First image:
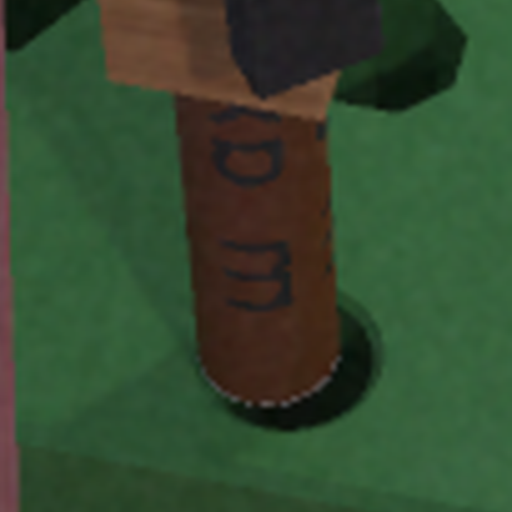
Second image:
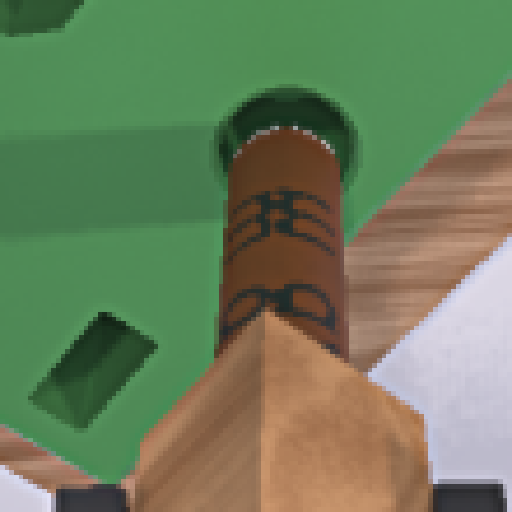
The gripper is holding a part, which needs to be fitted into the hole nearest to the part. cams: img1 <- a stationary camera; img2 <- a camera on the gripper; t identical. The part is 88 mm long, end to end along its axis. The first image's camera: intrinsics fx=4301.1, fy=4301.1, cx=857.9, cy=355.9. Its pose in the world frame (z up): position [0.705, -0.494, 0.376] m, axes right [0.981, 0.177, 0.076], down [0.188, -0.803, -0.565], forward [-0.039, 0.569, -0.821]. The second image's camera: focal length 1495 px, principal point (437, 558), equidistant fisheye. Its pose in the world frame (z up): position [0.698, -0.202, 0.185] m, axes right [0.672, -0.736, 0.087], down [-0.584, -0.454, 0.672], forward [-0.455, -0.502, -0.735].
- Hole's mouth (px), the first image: (289, 355)
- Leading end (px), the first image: (268, 347)
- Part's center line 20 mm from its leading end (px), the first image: (260, 229)
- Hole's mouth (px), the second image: (286, 154)
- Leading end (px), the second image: (284, 177)
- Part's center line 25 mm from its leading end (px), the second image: (283, 281)
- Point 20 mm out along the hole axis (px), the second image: (286, 232)
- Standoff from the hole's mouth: 2.4 mm
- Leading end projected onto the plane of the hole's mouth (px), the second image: (284, 168)
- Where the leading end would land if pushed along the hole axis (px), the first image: (269, 361)
